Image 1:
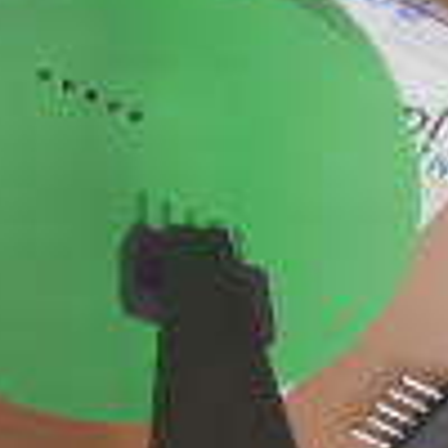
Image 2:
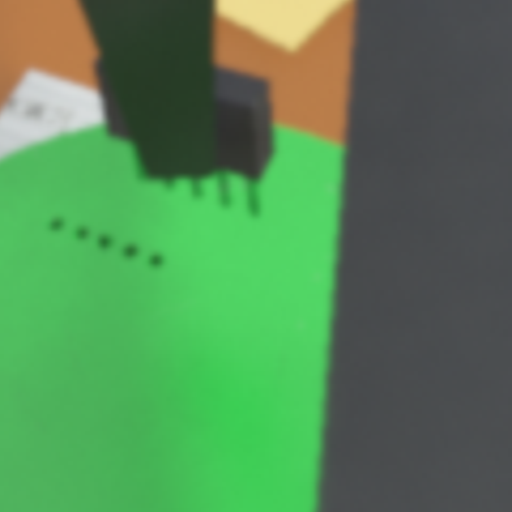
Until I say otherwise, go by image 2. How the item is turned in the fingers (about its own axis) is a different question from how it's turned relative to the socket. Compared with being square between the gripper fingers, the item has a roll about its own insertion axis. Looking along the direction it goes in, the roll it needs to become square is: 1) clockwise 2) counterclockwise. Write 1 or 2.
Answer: 2
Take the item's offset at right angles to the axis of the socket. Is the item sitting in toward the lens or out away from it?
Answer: in
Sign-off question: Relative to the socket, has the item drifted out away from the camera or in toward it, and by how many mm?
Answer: In toward the camera, 8.5 mm
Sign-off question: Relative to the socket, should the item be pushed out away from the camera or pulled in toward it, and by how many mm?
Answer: Out away from the camera, 8.5 mm
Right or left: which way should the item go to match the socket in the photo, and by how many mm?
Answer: Left, 11.9 mm
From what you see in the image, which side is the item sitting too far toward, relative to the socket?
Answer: The right
